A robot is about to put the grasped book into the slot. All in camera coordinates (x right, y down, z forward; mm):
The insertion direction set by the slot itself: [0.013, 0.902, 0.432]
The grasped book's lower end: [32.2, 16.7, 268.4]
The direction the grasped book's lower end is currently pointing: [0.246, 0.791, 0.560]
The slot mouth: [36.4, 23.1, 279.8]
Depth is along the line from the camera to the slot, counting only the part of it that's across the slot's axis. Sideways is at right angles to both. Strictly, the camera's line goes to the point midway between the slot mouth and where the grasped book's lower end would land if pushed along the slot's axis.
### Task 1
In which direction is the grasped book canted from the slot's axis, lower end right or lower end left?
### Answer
right
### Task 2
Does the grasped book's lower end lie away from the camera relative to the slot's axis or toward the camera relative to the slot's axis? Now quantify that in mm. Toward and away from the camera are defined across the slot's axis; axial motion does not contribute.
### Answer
toward, 8.0 mm
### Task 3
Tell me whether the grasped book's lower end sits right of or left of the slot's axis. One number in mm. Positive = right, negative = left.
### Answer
-3.1
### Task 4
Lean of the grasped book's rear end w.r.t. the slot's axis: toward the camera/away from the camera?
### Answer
toward
